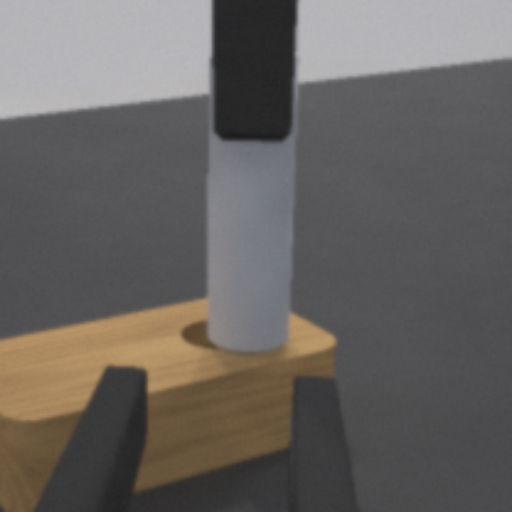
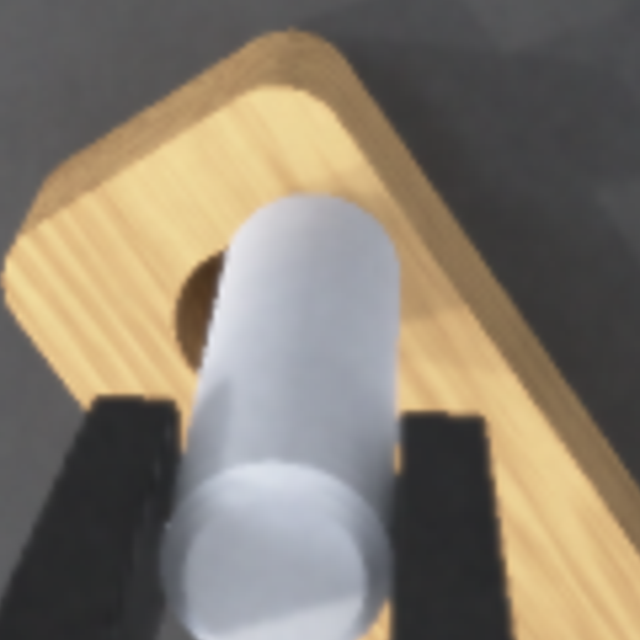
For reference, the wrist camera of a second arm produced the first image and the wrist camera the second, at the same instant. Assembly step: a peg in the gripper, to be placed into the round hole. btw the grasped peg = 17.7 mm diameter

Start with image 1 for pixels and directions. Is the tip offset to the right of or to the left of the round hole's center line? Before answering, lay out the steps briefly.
Tip at (248, 343), round hole at (220, 333)
Gap along the axis ≈ 0.2 mm
Pushed straight in, it lands at (248, 344)
Its miss has a component of 27.8 px right
Scale that way ≈ 4.55 px/mm
Offset = 27.8 / 4.55 = 6.1 mm
So: right
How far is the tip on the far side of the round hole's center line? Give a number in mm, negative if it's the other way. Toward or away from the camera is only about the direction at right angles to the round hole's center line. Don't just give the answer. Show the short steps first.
Image 1: tip at (248, 343), round hole at (220, 333)
Image 2: tip at (313, 269), round hole at (260, 323)
Let g be the gap along the axis, d the offset away from image 1's camera, and s the offset to the right in image 1
s ≈ 6.1 mm
In image 1 it looks -2.0 mm out along the axis: 0.93 g + 0.38 d - 0.01 s = -2.0
In image 2 it looks 4.2 mm across the axis (right is positive): -0.98 d - 0.2 s = 4.2
Solving: g = 0.2 mm, d = -5.5 mm
So: -5.5
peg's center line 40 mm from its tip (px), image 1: (251, 162)
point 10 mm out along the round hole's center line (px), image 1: (220, 291)
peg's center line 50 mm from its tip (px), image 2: (284, 497)
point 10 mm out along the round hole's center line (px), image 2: (253, 363)
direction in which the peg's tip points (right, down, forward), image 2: [0.07, -0.34, 0.94]
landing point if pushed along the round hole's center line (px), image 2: (313, 268)
